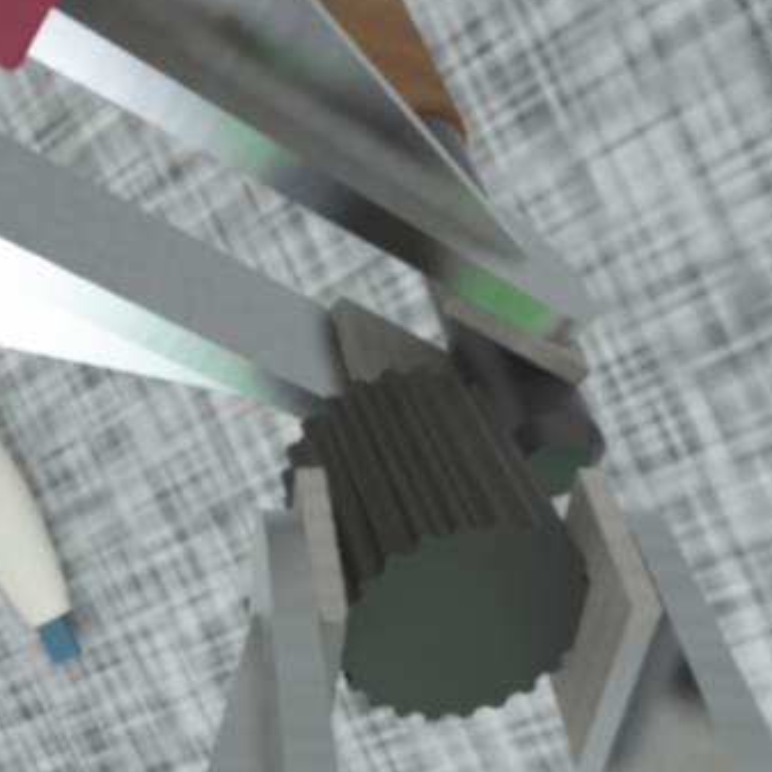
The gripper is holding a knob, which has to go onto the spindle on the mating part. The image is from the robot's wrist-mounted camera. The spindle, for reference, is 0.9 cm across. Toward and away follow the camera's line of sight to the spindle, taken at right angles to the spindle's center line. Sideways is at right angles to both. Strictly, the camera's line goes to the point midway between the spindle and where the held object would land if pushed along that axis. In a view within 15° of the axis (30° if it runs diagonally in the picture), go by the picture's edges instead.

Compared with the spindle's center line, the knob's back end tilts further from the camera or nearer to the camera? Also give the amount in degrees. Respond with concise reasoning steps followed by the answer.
Leading end at x=393, y=466
10 mm back along its center line: x=428, y=545
If it were straight, that would be at x=418, y=554
The difference has a component of 4.5 px nearer to the camera
At about 9.92 px/mm, that's 4.5 / 9.92 = 0.5 mm
Its back end leans asin(0.5 / 10) = 3° that way, so its leading end points further from the camera
Answer: nearer, 3°

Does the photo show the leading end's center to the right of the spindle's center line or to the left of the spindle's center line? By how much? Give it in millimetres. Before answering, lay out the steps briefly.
Leading end at x=393, y=466, spindle at x=554, y=471
Gap along the axis ≈ 1.0 mm
Pushed straight on, it lands at x=390, y=458
Its miss has a component of 150.2 px to the left
Scale that way ≈ 13.12 px/mm
Offset = 150.2 / 13.12 = 11.4 mm
Answer: left, 11.4 mm

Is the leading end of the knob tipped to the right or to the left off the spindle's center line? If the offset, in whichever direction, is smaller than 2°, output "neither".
left

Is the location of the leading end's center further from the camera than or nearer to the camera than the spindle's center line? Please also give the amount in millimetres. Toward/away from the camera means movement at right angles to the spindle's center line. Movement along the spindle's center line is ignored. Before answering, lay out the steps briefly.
Leading end at x=393, y=466, spindle at x=554, y=471
Gap along the axis ≈ 1.0 mm
Pushed straight on, it lands at x=390, y=458
Its miss has a component of 67.3 px nearer to the camera
Scale that way ≈ 9.45 px/mm
Offset = 67.3 / 9.45 = 7.1 mm
Answer: nearer, 7.1 mm
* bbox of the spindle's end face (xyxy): [518, 443, 590, 498]
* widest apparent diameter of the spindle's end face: 74 px
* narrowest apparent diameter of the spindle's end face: 51 px
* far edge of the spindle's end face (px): x=561, y=495
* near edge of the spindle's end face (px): x=547, y=445
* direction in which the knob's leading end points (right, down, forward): [-0.12, -0.64, 0.76]
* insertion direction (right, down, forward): [-0.06, -0.70, 0.71]
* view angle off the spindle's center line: 43°
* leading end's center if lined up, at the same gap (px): x=557, y=479
